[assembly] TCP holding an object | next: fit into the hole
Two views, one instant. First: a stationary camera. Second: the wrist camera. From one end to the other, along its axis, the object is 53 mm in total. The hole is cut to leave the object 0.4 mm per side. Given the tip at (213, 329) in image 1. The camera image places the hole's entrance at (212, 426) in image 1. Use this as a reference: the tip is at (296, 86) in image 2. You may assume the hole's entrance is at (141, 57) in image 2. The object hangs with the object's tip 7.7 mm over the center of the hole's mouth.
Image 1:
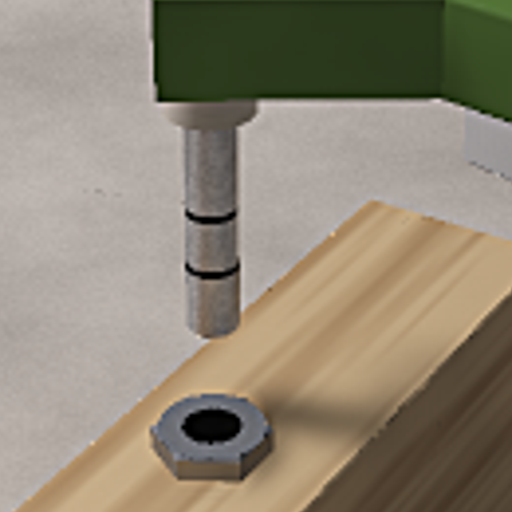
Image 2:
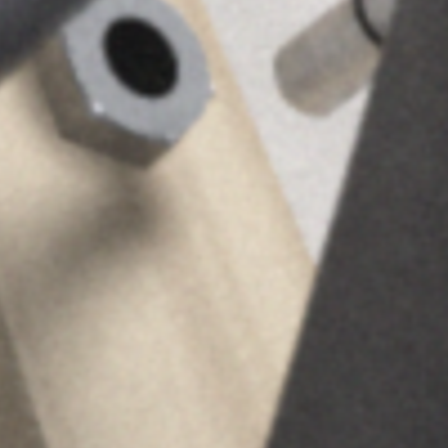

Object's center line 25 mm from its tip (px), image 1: (210, 146)
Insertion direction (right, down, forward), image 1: [0.01, 0.88, 0.47]
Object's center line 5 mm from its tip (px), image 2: (345, 49)
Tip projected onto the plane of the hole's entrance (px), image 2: (223, 142)
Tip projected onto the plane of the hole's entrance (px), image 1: (214, 381)

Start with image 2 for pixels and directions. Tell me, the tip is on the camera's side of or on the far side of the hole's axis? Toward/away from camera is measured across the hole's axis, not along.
Far side

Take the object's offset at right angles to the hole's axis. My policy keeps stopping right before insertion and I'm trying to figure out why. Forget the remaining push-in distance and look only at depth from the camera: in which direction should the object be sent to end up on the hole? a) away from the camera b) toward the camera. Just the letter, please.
b

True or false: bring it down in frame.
False
